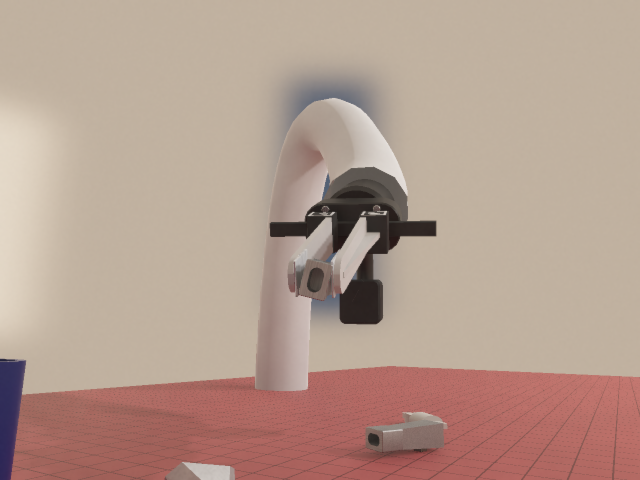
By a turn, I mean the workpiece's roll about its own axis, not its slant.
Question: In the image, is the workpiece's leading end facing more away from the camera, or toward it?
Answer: Toward
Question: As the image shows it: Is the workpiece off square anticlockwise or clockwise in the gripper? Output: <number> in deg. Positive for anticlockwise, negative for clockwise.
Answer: -13
